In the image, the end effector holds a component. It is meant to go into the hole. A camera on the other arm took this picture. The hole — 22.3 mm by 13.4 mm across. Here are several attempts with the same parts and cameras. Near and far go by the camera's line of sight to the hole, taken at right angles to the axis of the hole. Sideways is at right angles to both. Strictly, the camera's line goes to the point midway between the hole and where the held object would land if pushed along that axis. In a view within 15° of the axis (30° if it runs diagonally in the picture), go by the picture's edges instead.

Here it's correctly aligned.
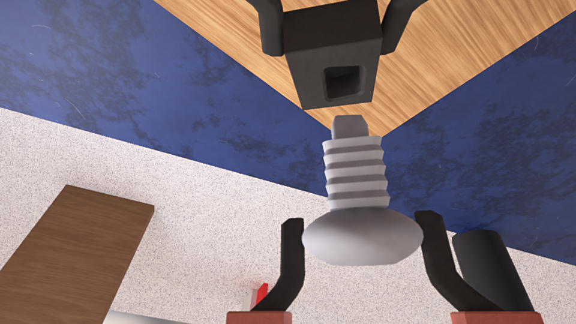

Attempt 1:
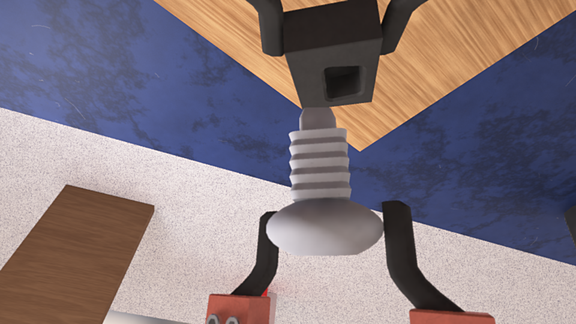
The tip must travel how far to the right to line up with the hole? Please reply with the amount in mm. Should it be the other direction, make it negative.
10
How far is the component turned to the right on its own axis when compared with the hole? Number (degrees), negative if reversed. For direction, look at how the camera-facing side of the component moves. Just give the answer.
1.2
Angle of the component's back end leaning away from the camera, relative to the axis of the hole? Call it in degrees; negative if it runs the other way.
0.1
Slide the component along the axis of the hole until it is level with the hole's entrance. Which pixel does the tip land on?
x=316, y=85
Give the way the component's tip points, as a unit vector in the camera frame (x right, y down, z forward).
[-0.01, -0.96, 0.28]

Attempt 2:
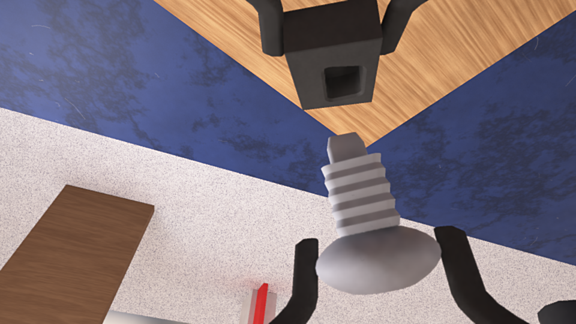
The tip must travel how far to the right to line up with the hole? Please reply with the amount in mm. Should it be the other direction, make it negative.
2
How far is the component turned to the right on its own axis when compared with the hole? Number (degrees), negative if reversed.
-1.7
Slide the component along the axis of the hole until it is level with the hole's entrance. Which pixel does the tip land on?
x=337, y=83
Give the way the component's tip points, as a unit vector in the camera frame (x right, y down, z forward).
[-0.19, -0.93, 0.31]

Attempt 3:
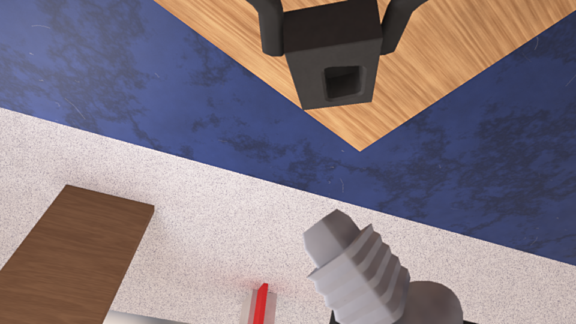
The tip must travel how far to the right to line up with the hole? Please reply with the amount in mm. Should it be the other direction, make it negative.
12
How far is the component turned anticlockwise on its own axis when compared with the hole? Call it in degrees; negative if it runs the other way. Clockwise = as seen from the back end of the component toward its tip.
23.2
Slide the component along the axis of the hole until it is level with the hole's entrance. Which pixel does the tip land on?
x=312, y=87
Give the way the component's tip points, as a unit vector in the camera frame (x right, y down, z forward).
[-0.58, -0.77, 0.25]

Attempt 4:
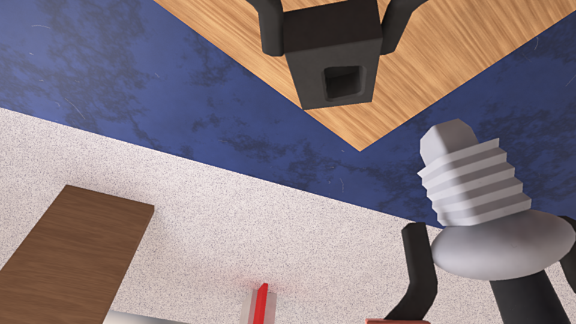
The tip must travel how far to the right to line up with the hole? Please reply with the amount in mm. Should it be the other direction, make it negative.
-29
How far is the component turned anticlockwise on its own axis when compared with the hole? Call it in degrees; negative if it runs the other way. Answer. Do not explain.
0.0
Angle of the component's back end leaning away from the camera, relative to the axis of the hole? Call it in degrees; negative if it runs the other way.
6.3
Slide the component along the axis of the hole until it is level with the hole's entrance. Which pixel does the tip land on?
x=428, y=77
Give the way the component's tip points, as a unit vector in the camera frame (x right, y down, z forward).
[-0.28, -0.92, 0.26]

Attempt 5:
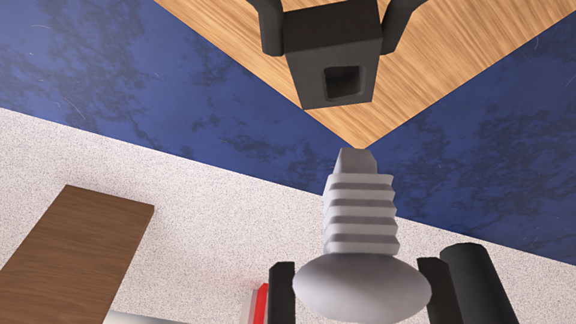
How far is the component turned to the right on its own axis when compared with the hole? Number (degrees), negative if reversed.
9.1
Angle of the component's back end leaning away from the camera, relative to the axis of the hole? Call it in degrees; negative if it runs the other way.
-6.1
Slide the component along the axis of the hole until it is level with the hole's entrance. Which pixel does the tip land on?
x=343, y=79
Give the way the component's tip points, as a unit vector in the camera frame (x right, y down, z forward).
[0.04, -0.93, 0.37]

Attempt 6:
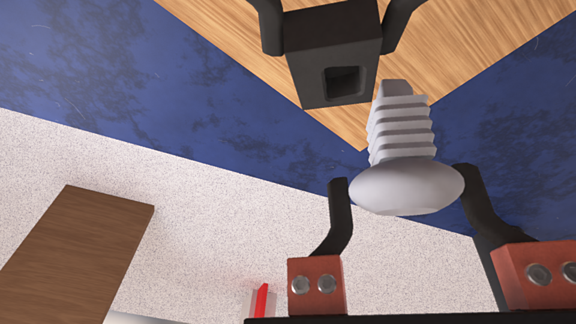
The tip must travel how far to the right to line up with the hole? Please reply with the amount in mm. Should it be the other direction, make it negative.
-16
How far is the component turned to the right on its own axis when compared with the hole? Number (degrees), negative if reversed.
2.3
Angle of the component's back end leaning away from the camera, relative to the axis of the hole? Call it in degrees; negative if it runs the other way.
-0.7
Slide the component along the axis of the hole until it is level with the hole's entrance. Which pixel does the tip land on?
x=390, y=89
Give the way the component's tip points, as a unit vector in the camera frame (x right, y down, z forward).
[0.00, -0.96, 0.29]

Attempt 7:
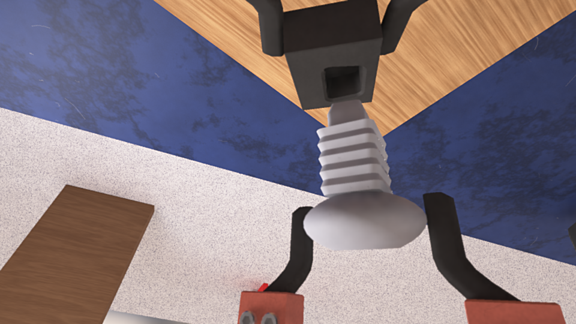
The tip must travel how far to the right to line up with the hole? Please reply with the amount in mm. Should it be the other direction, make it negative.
-1
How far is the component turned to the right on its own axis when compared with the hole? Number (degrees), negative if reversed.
-15.4
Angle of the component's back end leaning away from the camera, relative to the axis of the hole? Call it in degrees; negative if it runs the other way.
0.0
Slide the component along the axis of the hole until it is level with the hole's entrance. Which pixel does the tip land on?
x=347, y=81
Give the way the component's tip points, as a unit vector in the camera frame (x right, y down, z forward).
[-0.04, -0.96, 0.29]
